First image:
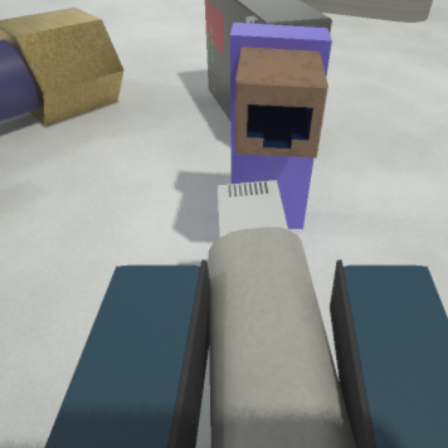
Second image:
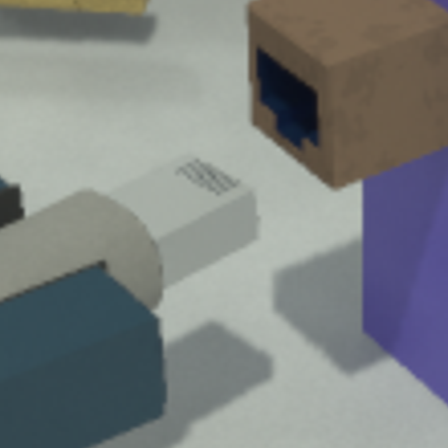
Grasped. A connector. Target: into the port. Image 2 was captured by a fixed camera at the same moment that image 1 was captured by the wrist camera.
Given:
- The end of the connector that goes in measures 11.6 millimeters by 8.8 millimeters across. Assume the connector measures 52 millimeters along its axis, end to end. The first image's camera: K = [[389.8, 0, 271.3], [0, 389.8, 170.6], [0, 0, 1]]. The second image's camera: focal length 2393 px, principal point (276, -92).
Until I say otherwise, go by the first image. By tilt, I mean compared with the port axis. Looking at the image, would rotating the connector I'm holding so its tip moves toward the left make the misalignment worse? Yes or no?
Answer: Yes
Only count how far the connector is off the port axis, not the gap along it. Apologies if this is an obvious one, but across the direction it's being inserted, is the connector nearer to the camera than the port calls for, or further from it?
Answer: further
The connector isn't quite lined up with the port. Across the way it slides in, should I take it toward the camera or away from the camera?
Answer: toward
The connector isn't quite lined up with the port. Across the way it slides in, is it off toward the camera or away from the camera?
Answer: away
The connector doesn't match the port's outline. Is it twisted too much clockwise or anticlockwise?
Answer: anticlockwise
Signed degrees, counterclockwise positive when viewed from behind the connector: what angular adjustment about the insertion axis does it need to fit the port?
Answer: -3
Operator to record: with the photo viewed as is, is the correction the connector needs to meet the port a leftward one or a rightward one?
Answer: Rightward
